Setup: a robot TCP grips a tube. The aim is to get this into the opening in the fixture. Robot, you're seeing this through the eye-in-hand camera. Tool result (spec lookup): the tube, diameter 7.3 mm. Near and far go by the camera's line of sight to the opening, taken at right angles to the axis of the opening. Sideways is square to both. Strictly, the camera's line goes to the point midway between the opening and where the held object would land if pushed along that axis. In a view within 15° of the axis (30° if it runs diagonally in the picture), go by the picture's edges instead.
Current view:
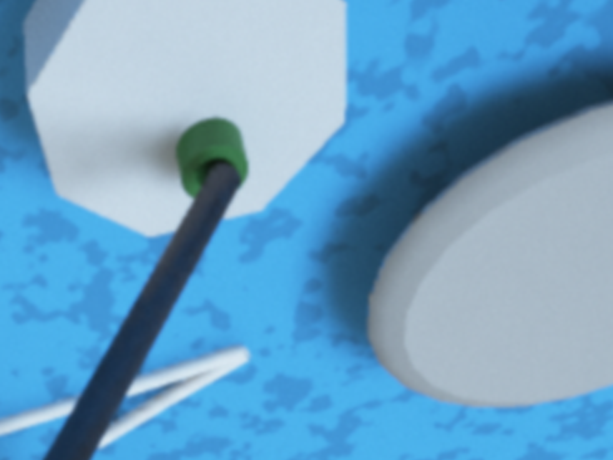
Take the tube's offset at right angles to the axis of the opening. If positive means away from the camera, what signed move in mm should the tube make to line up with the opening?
+3.3 mm

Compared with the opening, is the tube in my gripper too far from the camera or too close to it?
It's too close to the camera.

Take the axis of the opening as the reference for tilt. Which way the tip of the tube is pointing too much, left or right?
It points too much to the right.

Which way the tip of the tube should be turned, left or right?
It should be turned to the left.

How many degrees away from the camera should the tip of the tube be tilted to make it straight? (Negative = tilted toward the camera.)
-11.4°

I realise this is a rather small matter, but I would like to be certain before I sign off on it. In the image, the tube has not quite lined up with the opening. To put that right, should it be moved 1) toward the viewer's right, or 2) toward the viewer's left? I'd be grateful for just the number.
2

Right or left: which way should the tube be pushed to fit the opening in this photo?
It should be pushed to the left.

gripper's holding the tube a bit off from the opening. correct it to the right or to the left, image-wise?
to the left
